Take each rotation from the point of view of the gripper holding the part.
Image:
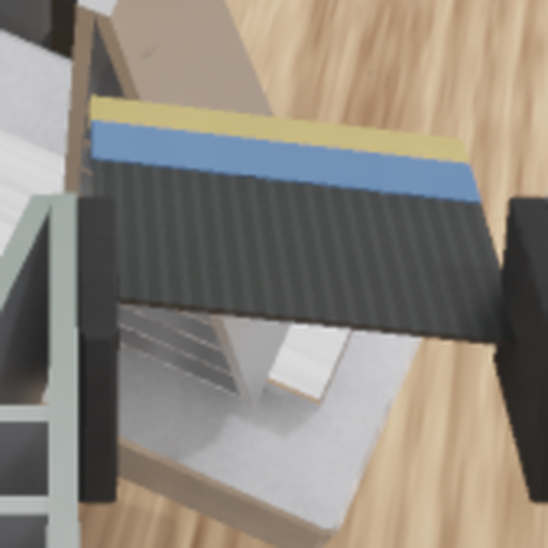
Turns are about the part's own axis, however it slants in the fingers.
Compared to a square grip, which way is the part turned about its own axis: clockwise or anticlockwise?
clockwise
